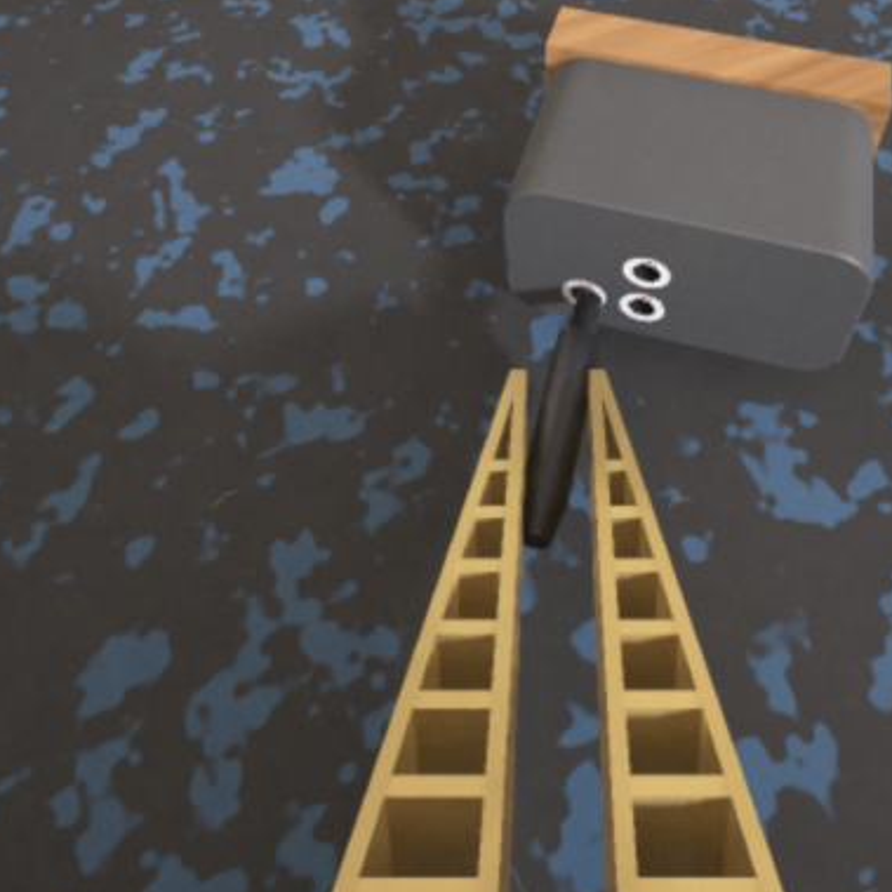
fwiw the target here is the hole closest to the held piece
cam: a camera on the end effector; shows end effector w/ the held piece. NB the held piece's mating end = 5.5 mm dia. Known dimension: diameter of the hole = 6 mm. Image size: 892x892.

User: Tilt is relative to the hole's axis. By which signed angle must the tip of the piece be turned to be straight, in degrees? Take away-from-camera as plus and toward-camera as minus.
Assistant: -2°
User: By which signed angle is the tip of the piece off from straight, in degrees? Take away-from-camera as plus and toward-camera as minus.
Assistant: +2°
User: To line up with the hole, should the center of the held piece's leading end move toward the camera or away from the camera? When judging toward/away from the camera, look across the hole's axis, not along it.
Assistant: away
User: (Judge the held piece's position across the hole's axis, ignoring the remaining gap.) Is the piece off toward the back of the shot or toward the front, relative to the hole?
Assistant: Toward the front
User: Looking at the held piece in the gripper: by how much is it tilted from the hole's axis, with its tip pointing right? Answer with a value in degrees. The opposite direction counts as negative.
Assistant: -2
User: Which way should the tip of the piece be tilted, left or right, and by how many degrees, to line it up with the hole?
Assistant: Right, 2 degrees
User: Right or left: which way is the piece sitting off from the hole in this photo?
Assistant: right
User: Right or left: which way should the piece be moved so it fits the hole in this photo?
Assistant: left
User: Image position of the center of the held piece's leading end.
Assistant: (590, 295)
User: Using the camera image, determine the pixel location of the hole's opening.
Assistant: (583, 294)
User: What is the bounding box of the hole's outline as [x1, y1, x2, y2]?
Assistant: [570, 285, 597, 302]
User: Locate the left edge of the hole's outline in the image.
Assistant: (570, 290)
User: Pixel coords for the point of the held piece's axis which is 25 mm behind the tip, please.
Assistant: (564, 404)
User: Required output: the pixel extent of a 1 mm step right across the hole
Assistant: 4.8
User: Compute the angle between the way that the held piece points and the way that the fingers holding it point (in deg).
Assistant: 23
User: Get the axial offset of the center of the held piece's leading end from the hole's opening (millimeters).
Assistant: 1.2
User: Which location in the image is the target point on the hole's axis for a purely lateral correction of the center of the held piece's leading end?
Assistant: (582, 299)
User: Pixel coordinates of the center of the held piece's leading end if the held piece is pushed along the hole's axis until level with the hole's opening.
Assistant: (591, 290)
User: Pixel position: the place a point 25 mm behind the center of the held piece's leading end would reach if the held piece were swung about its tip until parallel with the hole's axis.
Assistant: (560, 406)
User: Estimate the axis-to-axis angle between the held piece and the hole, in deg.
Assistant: 3
